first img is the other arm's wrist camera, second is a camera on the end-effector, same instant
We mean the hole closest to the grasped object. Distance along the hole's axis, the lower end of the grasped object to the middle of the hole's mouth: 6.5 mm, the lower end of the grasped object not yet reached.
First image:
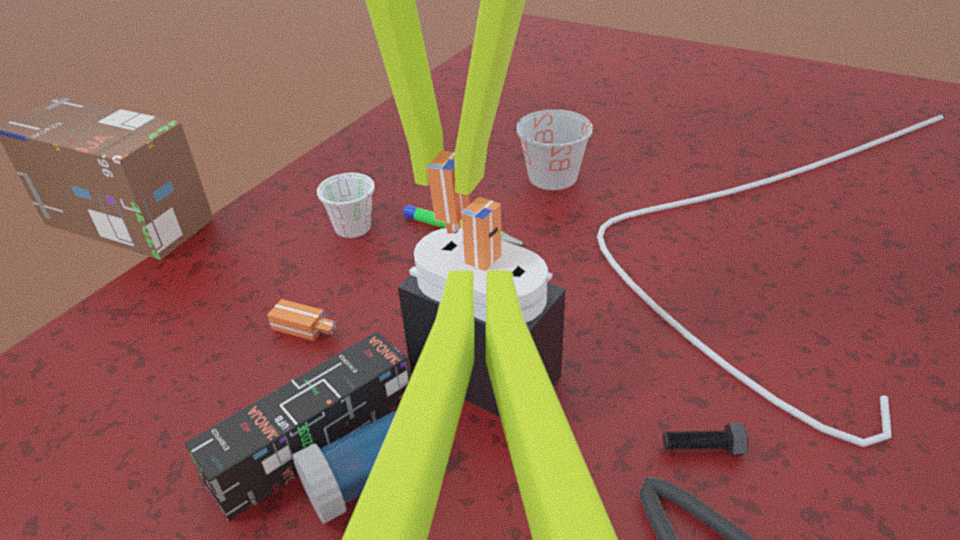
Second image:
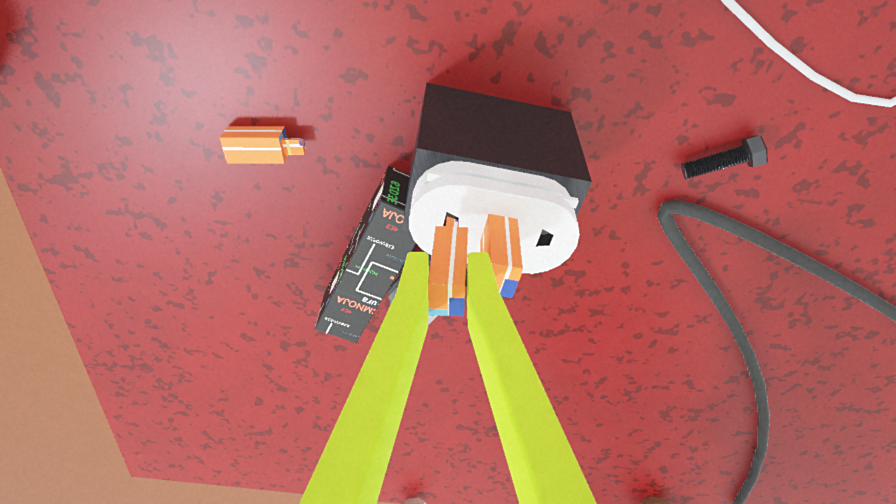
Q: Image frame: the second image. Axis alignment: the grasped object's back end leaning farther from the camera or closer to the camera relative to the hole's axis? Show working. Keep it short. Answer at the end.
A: Leading end at [453, 225]
30 mm back along its center line: [447, 289]
If it were straight, that would be at [450, 287]
The difference has a component of 2.4 px farther from the camera
At about 2.47 px/mm, that's 2.4 / 2.47 = 1.0 mm
Its back end leans asin(1.0 / 30) = 2° that way, so its leading end points closer to the camera
Answer: farther
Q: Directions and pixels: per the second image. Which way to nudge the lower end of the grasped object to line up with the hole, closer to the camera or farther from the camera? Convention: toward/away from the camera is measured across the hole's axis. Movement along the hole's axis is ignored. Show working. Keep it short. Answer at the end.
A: The second image: leading end at [453, 225], hole at [450, 222]
The first image: leading end at [454, 230], hole at [450, 246]
Let g be the gap along the axis, d the offset away from the second image's camera, and s the offset to the right in the second image
s ≈ 0.8 mm
In the second image it looks 0.9 mm out along the axis: 0.6 g + 0.8 d = 0.9
In the first image it looks 7.0 mm out along the axis: 0.8 g - 0.53 d - 0.29 s = 7.0
Solving: g = 6.5 mm, d = -3.8 mm
Answer: farther
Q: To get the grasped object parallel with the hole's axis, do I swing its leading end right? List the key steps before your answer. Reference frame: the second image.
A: Leading end at [453, 225]
30 mm back along its center line: [447, 289]
If it were straight, that would be at [450, 287]
The difference has a component of 3.2 px left
At about 3.41 px/mm, that's 3.2 / 3.41 = 0.9 mm
Its back end leans asin(0.9 / 30) = 2° that way, so its leading end points right
Answer: no
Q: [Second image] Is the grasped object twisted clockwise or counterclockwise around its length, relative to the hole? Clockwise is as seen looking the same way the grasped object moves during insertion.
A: counterclockwise
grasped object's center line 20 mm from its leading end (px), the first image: [449, 190]
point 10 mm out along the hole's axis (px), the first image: [448, 227]
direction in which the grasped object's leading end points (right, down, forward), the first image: [0.08, 0.76, 0.64]
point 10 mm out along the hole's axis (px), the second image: [450, 240]
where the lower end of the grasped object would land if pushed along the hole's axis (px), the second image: [453, 213]
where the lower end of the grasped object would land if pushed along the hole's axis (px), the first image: [455, 242]
